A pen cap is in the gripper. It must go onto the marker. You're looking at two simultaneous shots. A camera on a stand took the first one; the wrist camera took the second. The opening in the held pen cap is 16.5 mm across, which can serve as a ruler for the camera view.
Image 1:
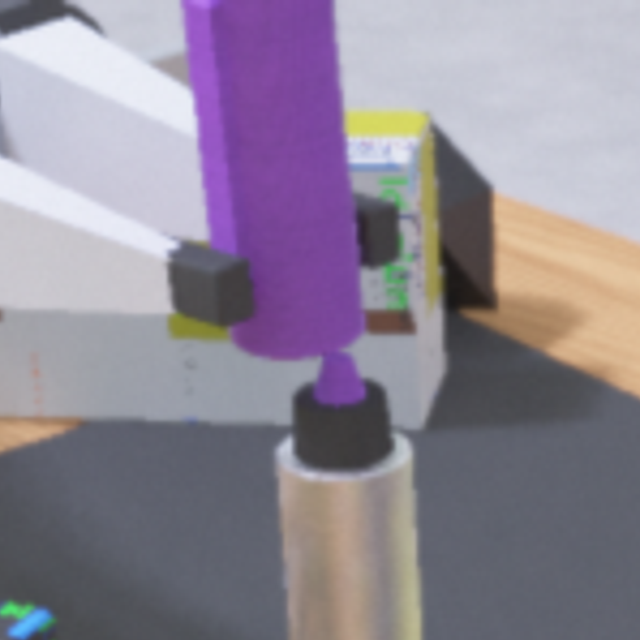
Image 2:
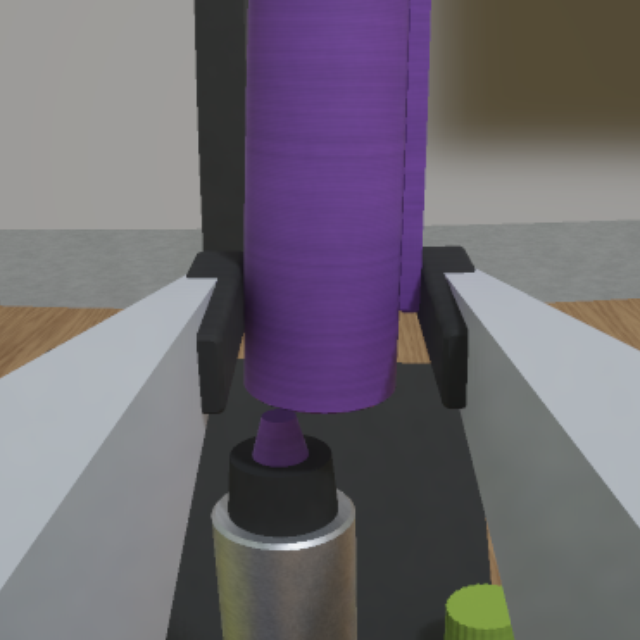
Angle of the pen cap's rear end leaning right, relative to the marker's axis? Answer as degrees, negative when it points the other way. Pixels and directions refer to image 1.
-2
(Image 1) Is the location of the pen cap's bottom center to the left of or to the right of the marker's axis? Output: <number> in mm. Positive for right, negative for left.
-5.5
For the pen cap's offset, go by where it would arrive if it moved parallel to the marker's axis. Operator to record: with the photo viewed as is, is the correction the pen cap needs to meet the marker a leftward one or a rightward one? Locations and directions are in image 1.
Rightward
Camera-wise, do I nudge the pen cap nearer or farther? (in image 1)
farther
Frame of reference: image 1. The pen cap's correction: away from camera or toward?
Away from the camera.
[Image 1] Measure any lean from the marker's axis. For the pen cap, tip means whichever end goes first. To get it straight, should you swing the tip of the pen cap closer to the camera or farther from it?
closer
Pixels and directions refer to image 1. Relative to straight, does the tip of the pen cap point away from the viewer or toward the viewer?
away
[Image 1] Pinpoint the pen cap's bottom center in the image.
(298, 332)
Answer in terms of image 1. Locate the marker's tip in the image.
(337, 357)
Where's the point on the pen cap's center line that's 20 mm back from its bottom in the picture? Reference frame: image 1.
(284, 203)
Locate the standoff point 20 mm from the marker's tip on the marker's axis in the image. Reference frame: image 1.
(329, 228)
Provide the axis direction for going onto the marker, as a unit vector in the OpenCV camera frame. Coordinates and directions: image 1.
[0.01, 0.84, 0.55]
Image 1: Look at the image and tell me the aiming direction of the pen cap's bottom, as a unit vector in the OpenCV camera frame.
[0.04, 0.82, 0.58]
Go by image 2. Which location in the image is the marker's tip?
(278, 415)
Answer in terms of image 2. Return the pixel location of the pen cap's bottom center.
(319, 384)
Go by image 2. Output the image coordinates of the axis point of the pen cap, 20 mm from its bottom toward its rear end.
(323, 235)
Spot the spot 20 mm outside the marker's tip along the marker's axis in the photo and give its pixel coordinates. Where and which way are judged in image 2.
(273, 272)
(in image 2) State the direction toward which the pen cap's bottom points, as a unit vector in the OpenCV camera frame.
[-0.03, 0.99, 0.12]
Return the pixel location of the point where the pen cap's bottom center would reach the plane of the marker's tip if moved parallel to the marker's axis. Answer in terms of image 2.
(320, 420)
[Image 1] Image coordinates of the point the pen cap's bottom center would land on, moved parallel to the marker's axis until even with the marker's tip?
(300, 365)
